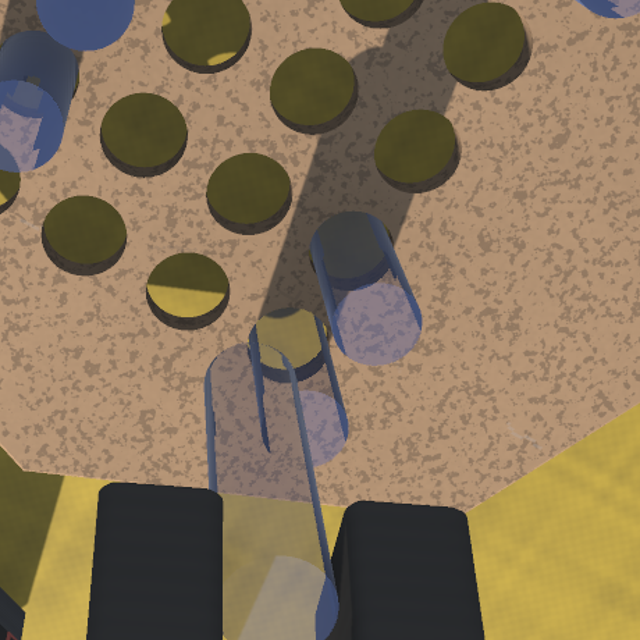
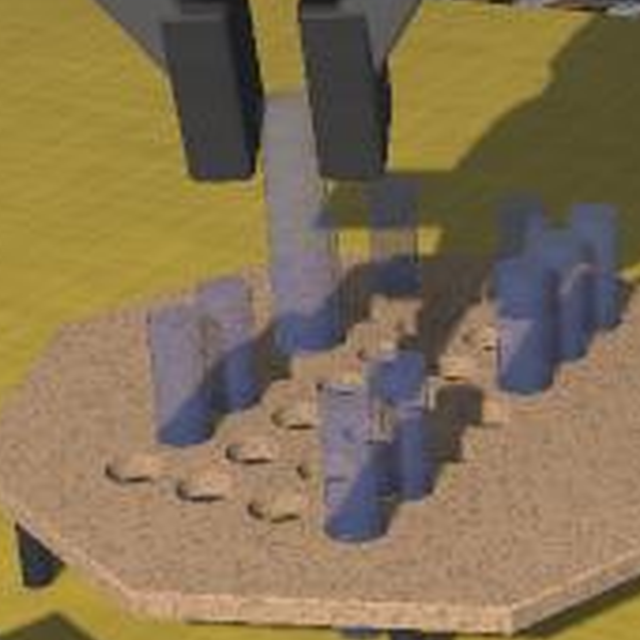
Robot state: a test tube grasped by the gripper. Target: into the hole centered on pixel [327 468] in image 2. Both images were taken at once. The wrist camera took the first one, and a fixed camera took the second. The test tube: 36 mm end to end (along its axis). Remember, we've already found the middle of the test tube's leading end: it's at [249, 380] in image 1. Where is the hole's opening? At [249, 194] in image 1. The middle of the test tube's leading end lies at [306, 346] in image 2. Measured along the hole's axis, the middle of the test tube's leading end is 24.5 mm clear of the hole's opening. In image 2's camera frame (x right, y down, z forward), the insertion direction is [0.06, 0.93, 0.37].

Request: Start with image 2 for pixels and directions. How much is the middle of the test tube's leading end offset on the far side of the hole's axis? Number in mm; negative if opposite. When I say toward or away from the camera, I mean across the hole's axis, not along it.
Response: -10.0
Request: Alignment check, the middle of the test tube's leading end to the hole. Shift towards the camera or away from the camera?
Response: Away
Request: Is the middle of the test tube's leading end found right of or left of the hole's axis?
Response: Left
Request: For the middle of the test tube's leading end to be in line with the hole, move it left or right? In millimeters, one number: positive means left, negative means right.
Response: -1.8
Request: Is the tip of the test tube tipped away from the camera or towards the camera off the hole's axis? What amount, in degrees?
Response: 0°
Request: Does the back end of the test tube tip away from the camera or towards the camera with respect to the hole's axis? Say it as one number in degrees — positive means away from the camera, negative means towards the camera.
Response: 0
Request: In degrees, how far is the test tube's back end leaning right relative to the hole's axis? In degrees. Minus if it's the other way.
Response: 0
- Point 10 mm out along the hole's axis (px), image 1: [254, 225]
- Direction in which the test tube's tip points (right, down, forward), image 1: [-0.01, -0.36, 0.93]
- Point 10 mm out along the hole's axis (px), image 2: [323, 407]
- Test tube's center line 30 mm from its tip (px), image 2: [292, 141]
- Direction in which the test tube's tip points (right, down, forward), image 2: [0.07, 0.92, 0.37]
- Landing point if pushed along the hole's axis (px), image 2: [317, 501]
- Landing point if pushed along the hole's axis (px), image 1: [237, 282]
